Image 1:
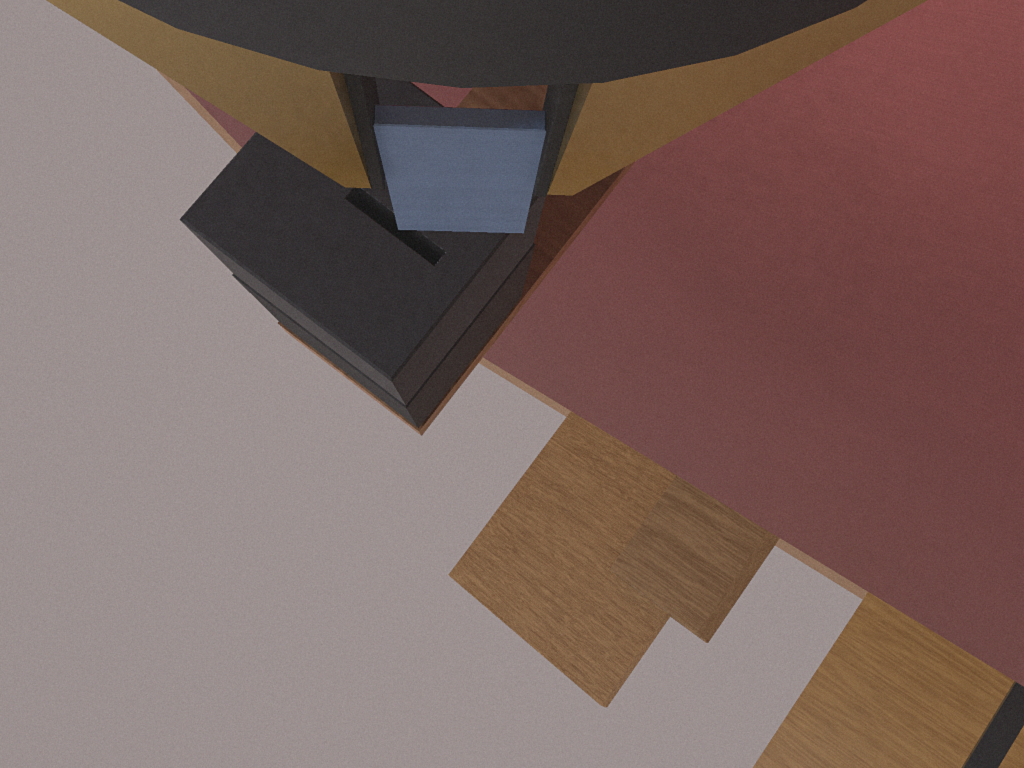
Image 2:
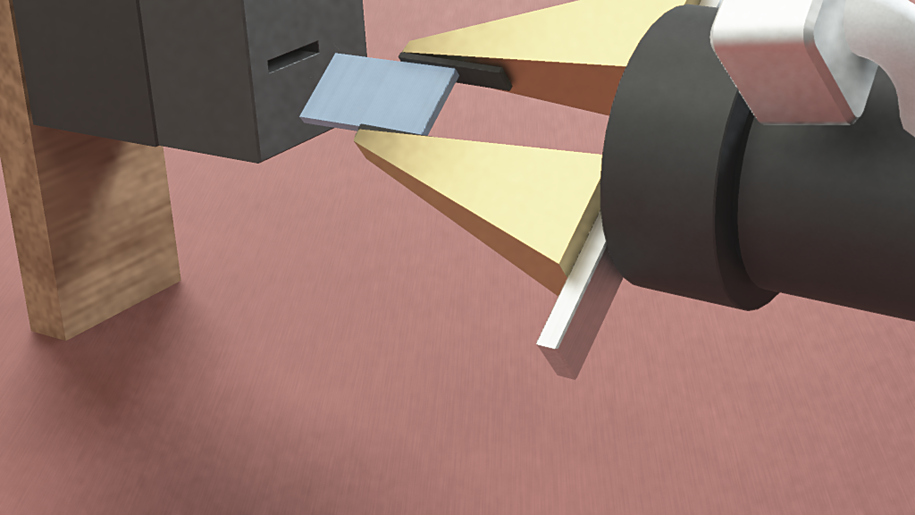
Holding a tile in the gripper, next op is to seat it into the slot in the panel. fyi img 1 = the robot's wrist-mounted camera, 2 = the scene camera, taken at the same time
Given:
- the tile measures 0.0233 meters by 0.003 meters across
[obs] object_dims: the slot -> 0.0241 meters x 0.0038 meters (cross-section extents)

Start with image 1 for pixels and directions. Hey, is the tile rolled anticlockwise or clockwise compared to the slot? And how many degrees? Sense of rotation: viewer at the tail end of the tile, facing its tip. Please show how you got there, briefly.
Across its tip, its midline runs from (398, 222) to (523, 225)
Matched to the slot, that would run from (411, 187) to (511, 261)
So it's rolled about 36° anticlockwise
So: 36 deg anticlockwise
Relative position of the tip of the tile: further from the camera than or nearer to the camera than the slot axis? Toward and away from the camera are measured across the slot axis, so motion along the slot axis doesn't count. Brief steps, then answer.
Image 1: tip at (461, 224), slot at (395, 224)
Image 2: tip at (319, 87), slot at (293, 56)
Let g be the gap along the axis, d the offset away from image 1's camera, and s the offset to the right in image 1
s ≈ 13.0 mm
In image 1 it looks -2.5 mm out along the axis: 0.34 g + 0.94 d - 0.1 s = -2.5
In image 2 it looks 8.3 mm out along the axis: 0.78 g + 0.57 d - 0.27 s = 8.3
Solving: g = 21.8 mm, d = -9.2 mm
So: nearer
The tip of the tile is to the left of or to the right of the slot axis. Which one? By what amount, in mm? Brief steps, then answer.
Tip at (461, 224), slot at (395, 224)
Gap along the axis ≈ 22.1 mm
Pushed straight in, it lands at (461, 258)
Its miss has a component of 61.1 px to the right
Scale that way ≈ 4.71 px/mm
Offset = 61.1 / 4.71 = 13.0 mm
So: 13.0 mm right
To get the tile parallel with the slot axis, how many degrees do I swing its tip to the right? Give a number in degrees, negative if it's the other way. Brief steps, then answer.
Tip at (461, 224)
30 mm back along its center line: (460, 156)
If it were straight, that would be at (460, 156)
The difference has a component of 0.0 px to the left
At about 6.66 px/mm, that's 0.0 / 6.66 = 0.0 mm
Its tail end leans asin(0.0 / 30) = 0° that way
So: 0
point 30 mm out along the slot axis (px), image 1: (381, 167)
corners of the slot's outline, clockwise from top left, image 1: (356, 184), (445, 251), (434, 265), (345, 198)
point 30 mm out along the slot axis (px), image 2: (372, 67)
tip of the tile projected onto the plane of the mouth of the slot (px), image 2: (261, 79)
